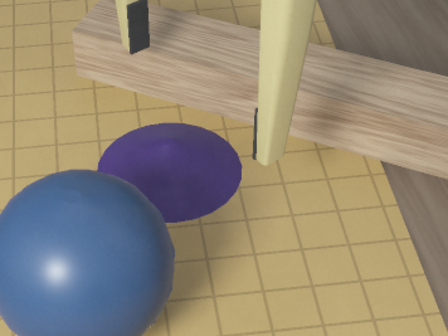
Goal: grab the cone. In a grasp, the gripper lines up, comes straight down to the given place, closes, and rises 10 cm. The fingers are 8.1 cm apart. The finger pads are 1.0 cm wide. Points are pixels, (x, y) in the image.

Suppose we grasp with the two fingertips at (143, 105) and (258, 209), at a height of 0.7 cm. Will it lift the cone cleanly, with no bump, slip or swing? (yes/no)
no
